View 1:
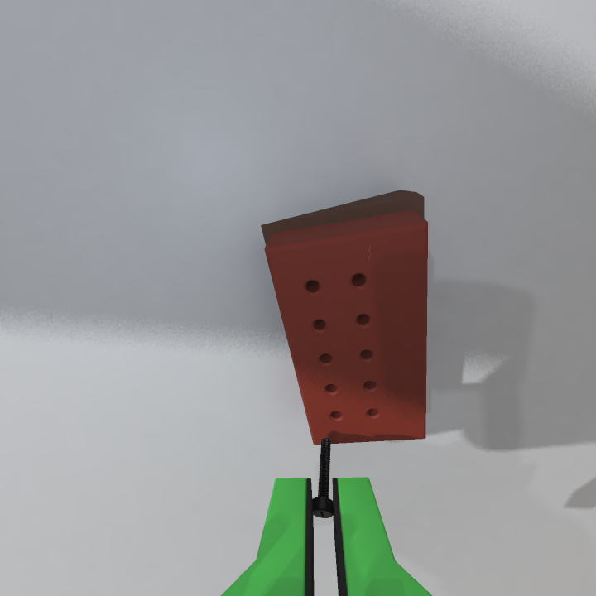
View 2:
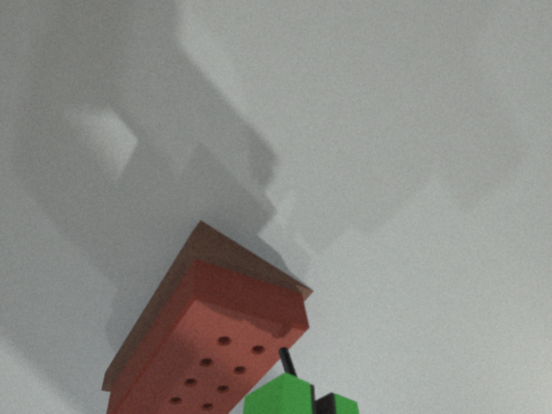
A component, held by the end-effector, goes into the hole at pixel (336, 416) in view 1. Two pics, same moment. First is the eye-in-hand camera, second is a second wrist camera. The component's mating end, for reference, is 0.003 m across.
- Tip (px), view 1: [326, 440]
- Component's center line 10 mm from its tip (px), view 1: [324, 474]
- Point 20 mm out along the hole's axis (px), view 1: [338, 481]
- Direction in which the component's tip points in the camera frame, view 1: [0.12, -0.60, 0.79]
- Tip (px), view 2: [283, 350]
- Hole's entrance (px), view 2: [258, 349]
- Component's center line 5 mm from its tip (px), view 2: [287, 364]
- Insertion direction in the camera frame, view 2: [-0.12, -0.60, 0.79]
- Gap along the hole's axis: 3 mm
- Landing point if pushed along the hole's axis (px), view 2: [281, 340]
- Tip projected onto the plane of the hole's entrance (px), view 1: [326, 431]

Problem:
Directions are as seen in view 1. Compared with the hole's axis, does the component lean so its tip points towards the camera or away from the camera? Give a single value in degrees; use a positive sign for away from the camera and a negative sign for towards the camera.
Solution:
-8

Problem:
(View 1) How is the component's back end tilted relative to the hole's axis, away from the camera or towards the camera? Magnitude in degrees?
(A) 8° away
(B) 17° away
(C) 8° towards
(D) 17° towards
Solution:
A

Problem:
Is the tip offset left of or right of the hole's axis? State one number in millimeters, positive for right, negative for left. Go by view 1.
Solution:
-3

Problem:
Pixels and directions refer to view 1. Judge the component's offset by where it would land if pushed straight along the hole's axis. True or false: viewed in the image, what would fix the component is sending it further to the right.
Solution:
True

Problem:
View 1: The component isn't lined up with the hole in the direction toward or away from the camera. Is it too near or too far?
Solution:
Too far

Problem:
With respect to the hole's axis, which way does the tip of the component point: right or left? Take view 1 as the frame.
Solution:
Right

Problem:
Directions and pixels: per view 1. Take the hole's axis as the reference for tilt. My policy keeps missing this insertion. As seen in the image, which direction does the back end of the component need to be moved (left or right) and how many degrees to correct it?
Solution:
Right, 3 degrees
